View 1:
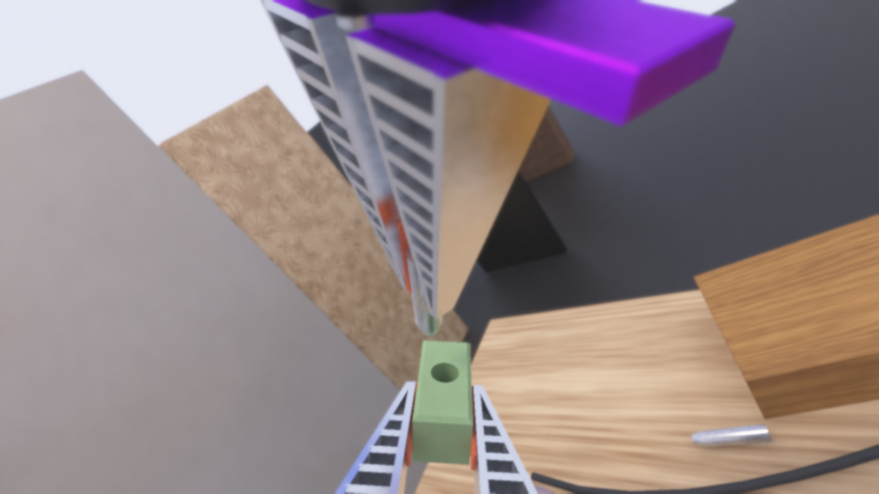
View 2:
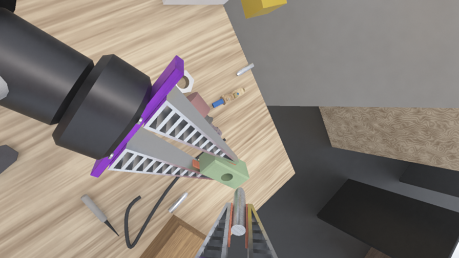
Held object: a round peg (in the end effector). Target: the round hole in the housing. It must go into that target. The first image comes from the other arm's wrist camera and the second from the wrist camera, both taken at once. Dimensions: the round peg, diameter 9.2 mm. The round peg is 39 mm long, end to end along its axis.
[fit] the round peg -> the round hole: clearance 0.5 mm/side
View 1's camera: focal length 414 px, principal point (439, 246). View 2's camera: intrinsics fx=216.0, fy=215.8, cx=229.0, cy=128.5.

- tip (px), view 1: (430, 328)
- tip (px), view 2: (239, 190)
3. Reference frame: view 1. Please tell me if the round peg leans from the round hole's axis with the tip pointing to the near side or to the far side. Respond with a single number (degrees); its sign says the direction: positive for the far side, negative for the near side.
19.8
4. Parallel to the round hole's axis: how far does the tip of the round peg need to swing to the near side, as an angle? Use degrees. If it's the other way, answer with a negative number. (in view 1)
19.8
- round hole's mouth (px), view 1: (444, 372)
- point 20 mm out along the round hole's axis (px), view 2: (230, 198)
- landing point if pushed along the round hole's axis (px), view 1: (429, 360)
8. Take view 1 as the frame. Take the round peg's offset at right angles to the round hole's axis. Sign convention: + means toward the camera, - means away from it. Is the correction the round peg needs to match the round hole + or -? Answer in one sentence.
The correction is +.
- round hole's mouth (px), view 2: (227, 177)
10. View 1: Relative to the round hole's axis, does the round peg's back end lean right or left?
left
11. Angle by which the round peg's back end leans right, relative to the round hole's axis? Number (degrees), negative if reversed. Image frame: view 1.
-3.8
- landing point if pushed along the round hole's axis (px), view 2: (236, 175)
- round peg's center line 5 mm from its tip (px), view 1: (429, 320)
